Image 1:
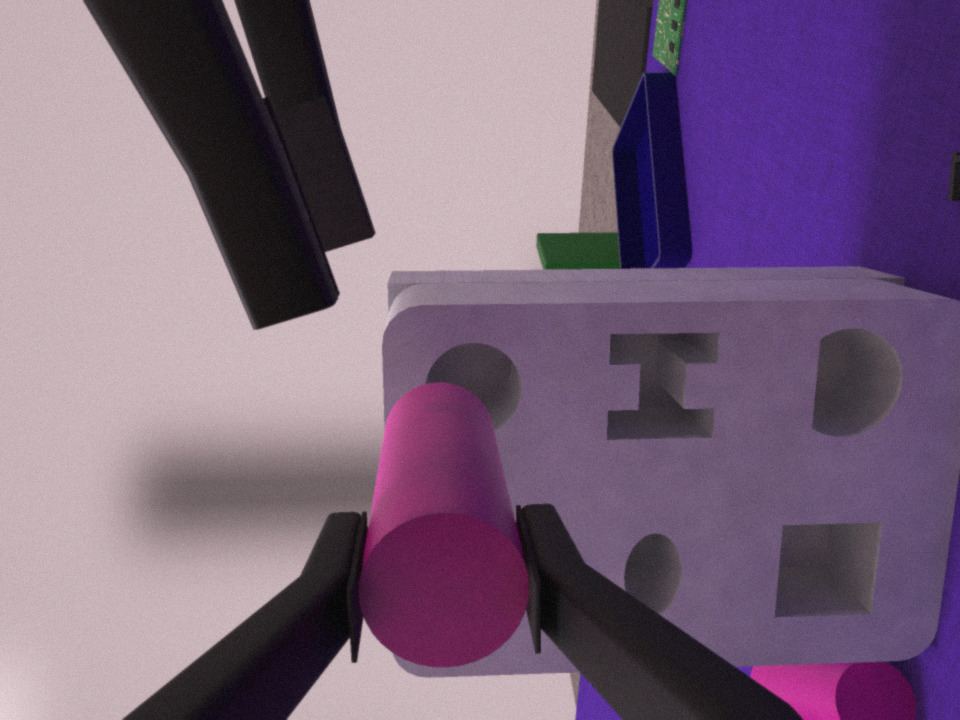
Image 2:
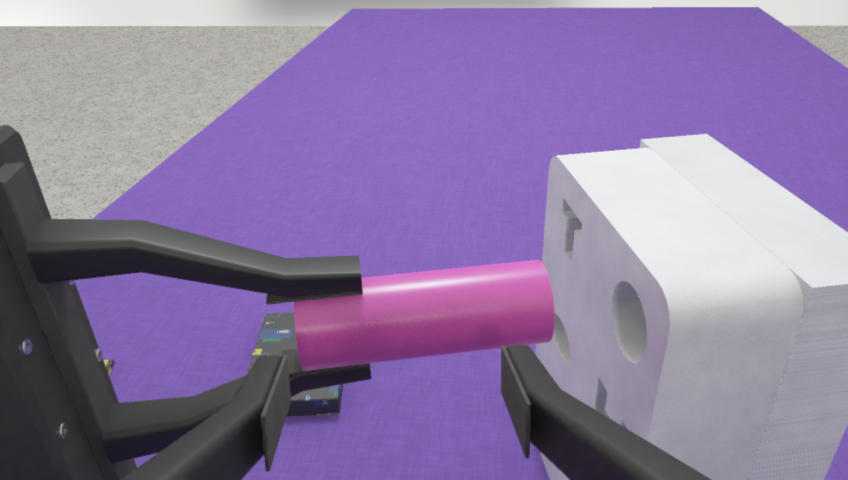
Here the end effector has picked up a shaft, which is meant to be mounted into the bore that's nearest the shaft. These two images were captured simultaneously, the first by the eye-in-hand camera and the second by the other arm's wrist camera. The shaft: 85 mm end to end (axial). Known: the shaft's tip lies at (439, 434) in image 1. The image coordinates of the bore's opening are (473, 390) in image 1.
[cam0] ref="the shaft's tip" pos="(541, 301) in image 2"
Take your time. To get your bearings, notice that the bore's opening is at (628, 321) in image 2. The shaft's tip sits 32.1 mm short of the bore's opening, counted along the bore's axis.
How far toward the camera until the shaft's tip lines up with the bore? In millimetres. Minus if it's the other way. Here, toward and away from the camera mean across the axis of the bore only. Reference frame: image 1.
2.4
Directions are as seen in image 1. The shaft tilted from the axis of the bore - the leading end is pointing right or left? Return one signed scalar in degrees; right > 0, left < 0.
0.0
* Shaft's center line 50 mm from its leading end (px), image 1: (441, 509)
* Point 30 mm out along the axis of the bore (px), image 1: (478, 419)
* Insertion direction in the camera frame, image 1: [-0.06, -0.24, 0.97]
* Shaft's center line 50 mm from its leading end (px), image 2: (401, 316)
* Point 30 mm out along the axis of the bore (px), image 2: (548, 330)
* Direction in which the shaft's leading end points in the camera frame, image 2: [0.99, -0.10, 0.10]
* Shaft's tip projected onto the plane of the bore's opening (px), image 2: (628, 291)
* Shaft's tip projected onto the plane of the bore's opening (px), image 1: (438, 401)
